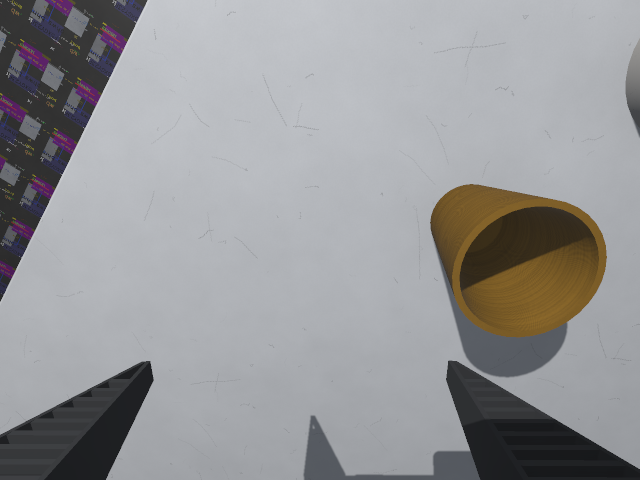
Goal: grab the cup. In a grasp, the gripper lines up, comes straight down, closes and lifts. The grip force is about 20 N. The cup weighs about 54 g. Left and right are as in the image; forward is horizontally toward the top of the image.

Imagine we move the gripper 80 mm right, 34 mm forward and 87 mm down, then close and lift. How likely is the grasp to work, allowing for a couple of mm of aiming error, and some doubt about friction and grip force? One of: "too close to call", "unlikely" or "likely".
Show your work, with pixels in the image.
Open fingertips: [358, 214] and [556, 213]
Their height above the table: 50 mm
Way in: a finger hits the cup at [595, 241].
Answer: unlikely

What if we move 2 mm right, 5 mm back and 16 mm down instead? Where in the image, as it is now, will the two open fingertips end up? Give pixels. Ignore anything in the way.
[174, 355] and [438, 354]

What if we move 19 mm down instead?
[171, 339] and [432, 339]

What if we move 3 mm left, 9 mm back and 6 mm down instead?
[153, 379] and [431, 379]

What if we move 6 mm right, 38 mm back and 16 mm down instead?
[192, 419] and [439, 420]

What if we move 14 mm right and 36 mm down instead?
[217, 319] and [456, 318]

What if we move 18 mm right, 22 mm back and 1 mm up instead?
[207, 421] and [490, 421]

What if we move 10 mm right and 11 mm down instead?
[190, 351] and [464, 351]
